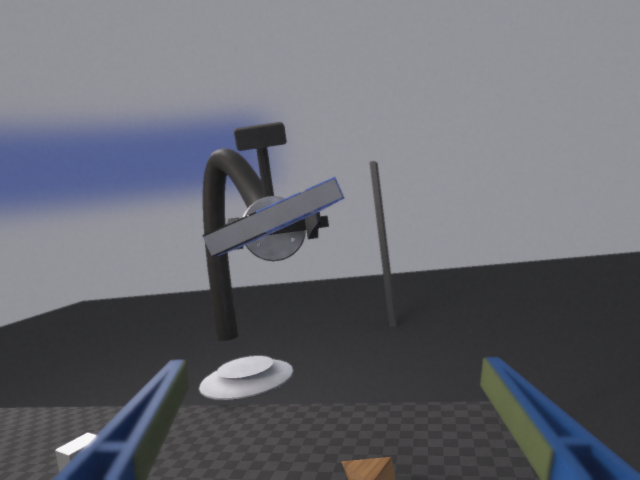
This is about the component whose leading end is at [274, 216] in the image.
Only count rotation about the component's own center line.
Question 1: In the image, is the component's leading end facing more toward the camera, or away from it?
Toward
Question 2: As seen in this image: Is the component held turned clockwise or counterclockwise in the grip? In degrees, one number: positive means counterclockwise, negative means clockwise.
16.4
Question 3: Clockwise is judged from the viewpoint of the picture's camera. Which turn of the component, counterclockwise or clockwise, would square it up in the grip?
Clockwise
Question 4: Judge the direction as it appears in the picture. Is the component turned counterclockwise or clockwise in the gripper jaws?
Counterclockwise
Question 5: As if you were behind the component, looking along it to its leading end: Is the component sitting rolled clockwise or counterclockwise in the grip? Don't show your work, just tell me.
Clockwise
